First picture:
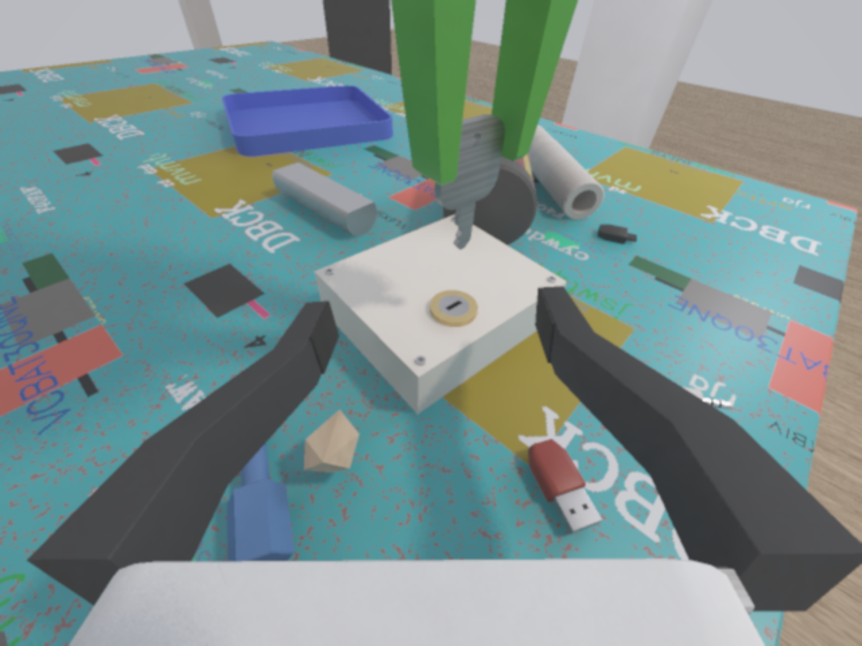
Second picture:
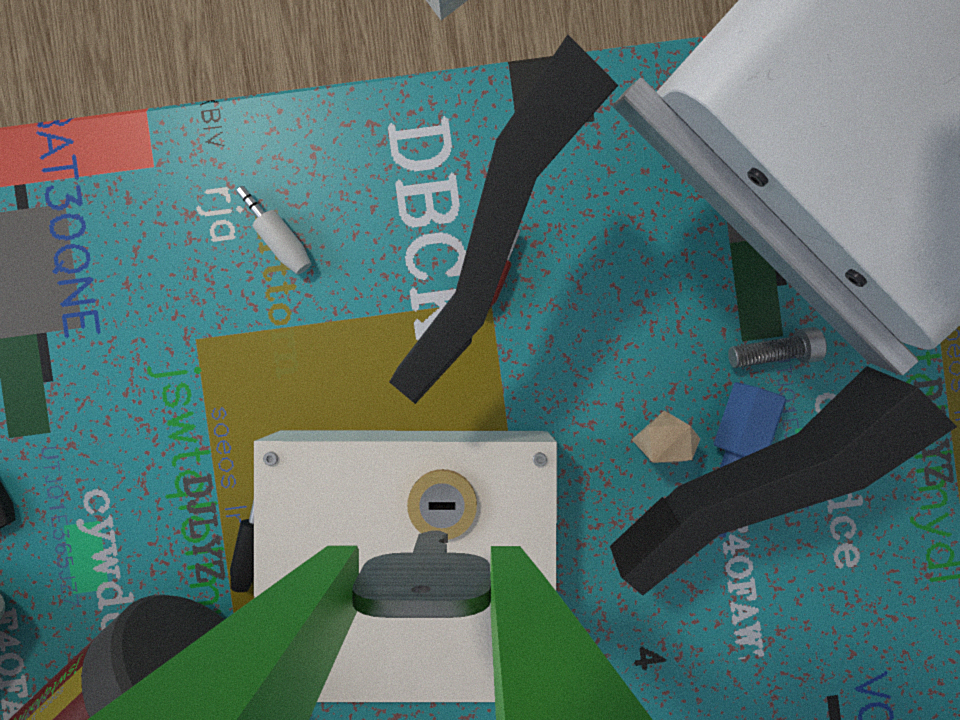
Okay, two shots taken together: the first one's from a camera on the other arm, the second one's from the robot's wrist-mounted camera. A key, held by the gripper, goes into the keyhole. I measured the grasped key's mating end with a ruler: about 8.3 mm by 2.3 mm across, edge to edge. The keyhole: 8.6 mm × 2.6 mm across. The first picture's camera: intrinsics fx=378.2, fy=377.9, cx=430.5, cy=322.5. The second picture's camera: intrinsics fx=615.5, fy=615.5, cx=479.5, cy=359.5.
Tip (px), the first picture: (460, 247)
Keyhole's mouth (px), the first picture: (453, 305)
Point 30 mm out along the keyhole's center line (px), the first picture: (460, 250)
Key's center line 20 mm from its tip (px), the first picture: (465, 200)
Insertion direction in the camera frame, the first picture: [-0.04, 0.70, 0.71]
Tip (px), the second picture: (435, 534)
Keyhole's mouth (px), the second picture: (442, 505)
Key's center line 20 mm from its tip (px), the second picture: (429, 560)
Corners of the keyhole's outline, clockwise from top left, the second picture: (428, 501), (455, 501), (455, 509), (428, 509)
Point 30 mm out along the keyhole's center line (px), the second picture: (435, 533)
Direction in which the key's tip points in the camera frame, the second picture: [0.00, -0.01, 1.00]
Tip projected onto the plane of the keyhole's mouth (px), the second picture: (442, 505)
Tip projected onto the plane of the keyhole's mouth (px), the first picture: (454, 305)
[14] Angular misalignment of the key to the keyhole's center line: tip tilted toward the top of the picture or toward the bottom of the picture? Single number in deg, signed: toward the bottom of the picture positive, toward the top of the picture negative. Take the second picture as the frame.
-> 0.0
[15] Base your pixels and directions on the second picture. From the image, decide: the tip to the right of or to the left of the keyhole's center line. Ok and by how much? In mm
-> 0.0 mm
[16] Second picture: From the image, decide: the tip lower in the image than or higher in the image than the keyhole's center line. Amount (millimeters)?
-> 0.1 mm higher
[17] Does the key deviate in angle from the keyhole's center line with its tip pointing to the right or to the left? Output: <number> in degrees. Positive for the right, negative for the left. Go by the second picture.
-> 0.1
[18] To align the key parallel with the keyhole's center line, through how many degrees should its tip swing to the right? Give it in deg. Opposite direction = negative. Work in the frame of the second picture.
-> -0.1
